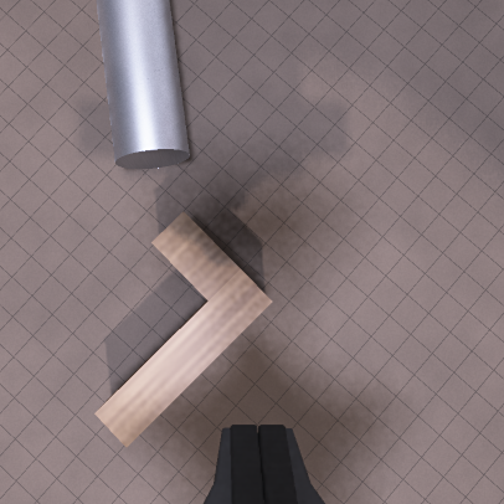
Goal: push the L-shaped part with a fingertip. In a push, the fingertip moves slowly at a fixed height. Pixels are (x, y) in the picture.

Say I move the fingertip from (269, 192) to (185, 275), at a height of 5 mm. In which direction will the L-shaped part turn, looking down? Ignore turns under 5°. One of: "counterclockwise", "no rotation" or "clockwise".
counterclockwise
